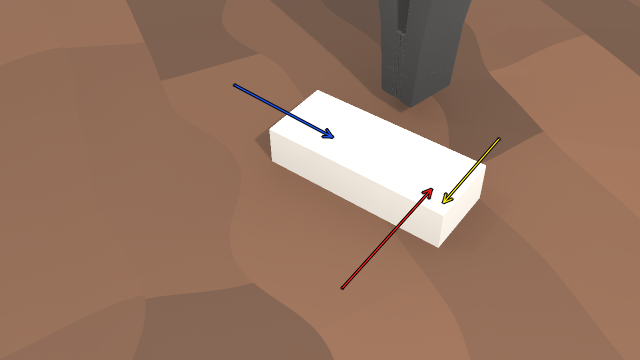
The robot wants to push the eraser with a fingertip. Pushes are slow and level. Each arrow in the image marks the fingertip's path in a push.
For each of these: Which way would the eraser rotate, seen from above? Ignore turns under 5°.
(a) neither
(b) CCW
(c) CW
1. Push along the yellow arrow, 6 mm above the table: c
